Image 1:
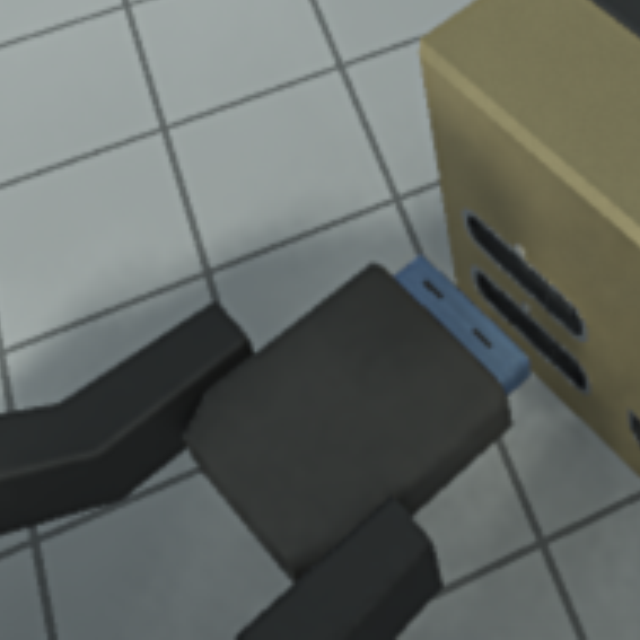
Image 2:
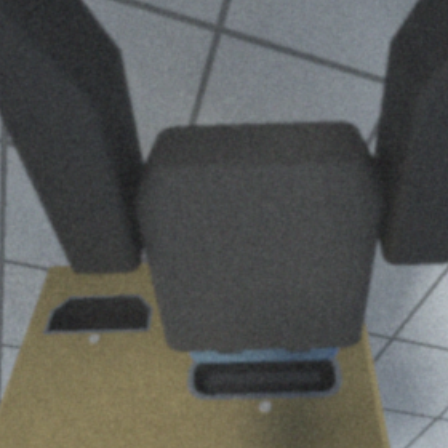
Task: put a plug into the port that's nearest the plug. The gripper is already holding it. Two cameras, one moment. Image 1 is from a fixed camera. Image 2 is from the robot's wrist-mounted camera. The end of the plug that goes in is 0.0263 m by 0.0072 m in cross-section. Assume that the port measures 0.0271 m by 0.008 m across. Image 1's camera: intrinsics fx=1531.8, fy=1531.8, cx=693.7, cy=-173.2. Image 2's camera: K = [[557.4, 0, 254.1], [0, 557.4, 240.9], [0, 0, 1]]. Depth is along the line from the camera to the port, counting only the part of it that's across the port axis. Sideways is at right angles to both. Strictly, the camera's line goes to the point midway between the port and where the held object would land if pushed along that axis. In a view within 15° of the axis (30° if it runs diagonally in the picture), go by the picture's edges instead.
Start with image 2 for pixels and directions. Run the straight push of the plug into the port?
Yes. It's lined up and straight, so guide it straight in.
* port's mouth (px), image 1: [523, 274]
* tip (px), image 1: [474, 313]
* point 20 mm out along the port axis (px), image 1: [423, 358]
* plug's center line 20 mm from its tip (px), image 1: [369, 402]
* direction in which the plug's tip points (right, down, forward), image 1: [0.69, -0.47, 0.55]
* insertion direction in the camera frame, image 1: [0.69, -0.47, 0.55]
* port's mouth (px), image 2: [264, 375]
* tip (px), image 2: [263, 344]
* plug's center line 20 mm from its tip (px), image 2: [261, 266]
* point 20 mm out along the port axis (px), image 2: [262, 306]
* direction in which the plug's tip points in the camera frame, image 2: [0.03, 0.73, 0.68]
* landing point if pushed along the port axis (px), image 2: [264, 376]
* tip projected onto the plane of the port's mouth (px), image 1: [523, 272]
